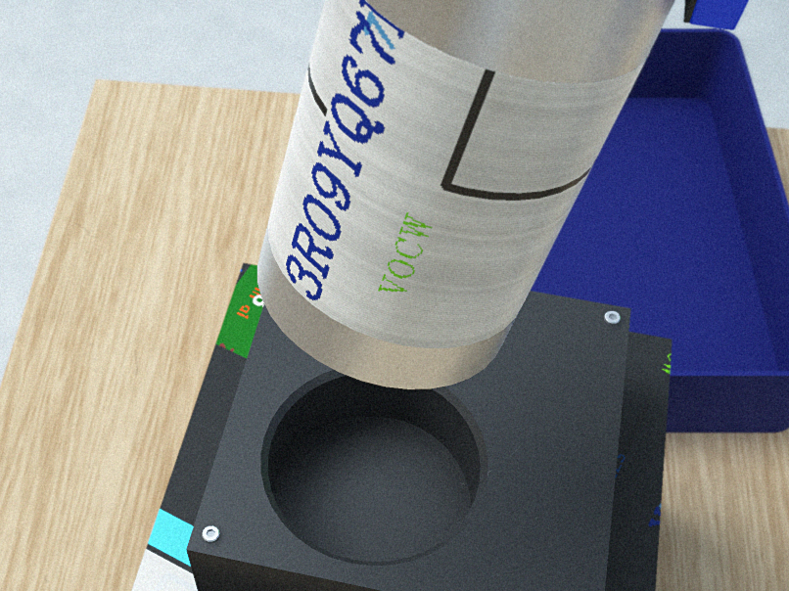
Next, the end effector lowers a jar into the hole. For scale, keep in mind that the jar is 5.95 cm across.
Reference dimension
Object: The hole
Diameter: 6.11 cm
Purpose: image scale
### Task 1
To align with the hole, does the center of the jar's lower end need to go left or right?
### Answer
right
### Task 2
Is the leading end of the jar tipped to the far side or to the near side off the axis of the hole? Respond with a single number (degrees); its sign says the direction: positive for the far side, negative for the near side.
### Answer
-11
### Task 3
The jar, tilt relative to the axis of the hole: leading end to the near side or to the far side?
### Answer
near side
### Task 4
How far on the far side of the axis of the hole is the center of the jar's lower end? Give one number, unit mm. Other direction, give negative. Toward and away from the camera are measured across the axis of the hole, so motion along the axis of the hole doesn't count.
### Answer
2.9
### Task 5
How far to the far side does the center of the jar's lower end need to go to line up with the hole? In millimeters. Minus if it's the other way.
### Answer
-2.9
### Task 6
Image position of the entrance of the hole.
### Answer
(374, 458)
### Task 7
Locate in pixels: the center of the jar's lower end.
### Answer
(381, 297)
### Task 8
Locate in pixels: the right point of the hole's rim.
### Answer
(480, 465)
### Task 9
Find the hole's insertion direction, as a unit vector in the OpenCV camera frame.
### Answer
[0.00, 0.55, 0.83]
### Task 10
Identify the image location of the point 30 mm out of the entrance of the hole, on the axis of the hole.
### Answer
(377, 405)
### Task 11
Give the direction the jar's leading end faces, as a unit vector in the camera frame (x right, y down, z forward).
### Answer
[-0.24, 0.67, 0.70]
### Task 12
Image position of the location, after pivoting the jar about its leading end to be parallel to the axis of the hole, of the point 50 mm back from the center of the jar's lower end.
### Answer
(390, 145)
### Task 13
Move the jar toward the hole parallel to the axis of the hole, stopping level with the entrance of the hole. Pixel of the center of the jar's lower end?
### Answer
(372, 449)
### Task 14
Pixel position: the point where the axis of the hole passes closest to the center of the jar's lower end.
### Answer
(383, 307)
